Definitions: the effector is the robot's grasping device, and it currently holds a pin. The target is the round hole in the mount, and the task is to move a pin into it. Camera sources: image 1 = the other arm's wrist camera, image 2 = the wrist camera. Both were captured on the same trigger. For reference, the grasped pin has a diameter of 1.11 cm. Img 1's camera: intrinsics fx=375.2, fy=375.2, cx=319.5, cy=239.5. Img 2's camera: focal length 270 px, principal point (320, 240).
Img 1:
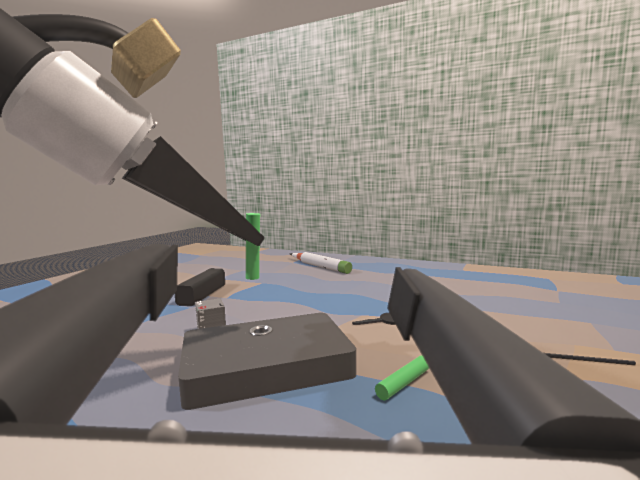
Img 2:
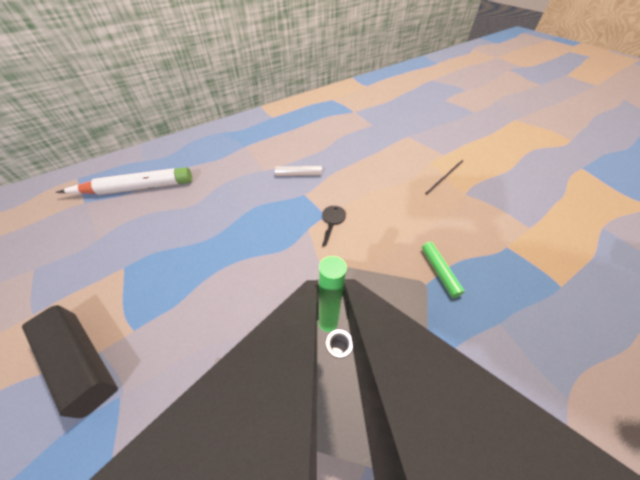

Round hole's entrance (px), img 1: (260, 329)
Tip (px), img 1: (252, 277)
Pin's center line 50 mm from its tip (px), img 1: (253, 216)
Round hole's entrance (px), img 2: (339, 342)
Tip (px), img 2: (328, 322)
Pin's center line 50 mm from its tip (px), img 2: (332, 270)
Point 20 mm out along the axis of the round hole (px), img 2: (340, 332)
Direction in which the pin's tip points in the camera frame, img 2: [-0.01, 0.66, 0.75]
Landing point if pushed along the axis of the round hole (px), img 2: (327, 345)
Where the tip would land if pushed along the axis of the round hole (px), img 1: (255, 326)
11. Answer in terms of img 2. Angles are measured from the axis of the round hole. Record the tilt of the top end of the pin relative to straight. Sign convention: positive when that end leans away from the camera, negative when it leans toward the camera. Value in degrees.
4°
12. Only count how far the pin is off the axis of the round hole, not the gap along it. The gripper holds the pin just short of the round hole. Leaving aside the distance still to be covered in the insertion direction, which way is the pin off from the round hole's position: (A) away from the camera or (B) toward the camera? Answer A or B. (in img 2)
B
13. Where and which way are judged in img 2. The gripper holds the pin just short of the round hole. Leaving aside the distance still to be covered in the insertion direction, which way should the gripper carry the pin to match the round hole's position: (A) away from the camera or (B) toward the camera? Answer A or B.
A
